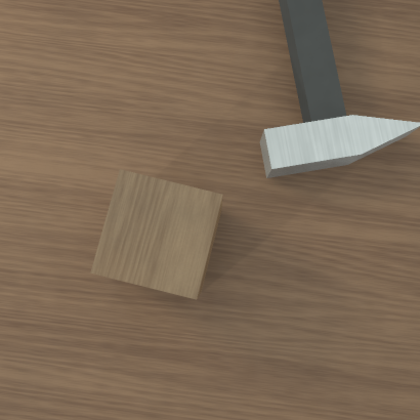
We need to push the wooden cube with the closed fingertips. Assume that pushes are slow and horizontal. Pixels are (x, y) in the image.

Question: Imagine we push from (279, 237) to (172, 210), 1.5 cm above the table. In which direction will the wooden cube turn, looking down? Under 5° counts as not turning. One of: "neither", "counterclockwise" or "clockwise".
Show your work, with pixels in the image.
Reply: In the image, it goes mostly left.
The center of mass is at (164, 237).
The push's line passes above the center of mass.
Pushing left, above the center of mass, turns it counterclockwise.
Answer: counterclockwise
